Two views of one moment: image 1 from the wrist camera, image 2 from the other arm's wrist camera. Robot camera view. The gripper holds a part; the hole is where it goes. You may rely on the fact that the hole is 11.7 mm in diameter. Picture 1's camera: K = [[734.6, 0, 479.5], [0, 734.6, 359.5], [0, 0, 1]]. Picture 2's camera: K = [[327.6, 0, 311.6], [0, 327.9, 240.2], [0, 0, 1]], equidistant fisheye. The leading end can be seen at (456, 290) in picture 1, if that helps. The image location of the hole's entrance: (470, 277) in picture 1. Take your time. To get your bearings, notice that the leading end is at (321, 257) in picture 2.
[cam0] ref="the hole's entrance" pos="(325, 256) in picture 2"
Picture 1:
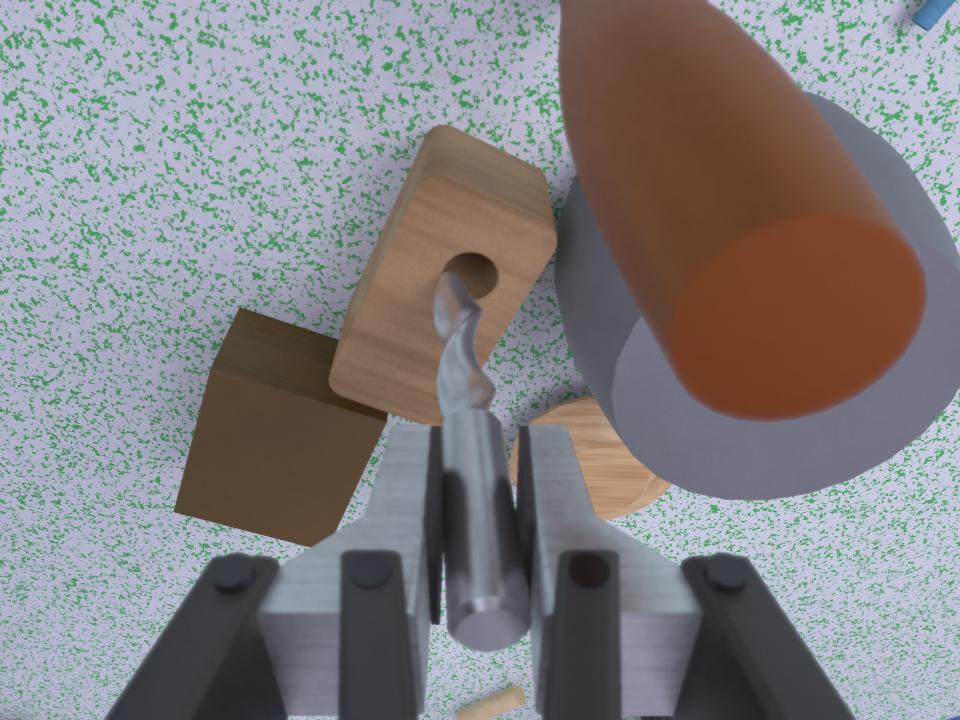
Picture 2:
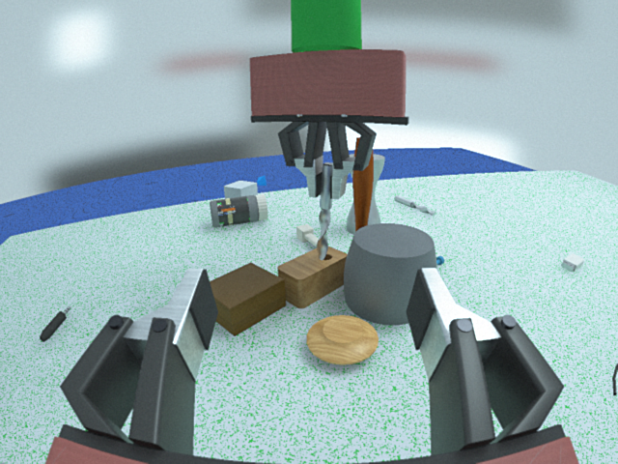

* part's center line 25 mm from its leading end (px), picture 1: (463, 356)
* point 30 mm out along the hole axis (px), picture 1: (468, 363)
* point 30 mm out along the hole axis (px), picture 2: (325, 225)
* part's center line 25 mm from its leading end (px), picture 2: (323, 231)
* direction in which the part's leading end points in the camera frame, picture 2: [-0.06, 0.91, 0.41]
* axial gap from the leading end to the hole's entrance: 0 mm
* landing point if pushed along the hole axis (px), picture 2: (321, 257)
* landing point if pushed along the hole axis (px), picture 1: (456, 289)
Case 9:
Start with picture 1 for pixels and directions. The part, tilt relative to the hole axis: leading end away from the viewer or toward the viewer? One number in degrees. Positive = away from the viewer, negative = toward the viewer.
2.5
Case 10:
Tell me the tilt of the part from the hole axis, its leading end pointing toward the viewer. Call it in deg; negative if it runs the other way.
-2.5
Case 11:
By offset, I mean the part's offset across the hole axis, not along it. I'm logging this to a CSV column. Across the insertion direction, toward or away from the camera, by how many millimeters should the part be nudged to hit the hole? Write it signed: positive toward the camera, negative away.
3
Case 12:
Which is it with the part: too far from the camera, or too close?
Too far from the camera, 3 mm.
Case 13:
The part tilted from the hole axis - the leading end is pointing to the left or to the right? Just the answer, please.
left
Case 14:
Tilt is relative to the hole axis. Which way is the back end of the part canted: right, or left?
It's canted right.
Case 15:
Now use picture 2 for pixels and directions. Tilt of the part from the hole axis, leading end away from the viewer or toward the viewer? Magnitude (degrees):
0.9° toward
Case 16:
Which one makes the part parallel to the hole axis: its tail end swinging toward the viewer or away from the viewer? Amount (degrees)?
0.9° toward
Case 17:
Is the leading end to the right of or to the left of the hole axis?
left
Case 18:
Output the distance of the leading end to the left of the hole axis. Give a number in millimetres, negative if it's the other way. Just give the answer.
4
